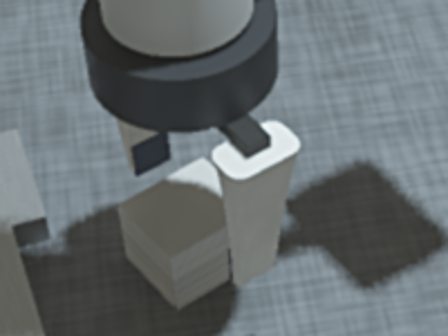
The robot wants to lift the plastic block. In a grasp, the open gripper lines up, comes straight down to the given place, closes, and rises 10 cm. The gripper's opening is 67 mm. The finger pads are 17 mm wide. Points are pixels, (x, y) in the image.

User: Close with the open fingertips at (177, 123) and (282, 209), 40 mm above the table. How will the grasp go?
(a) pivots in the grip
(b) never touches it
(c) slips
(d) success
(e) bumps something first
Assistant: b
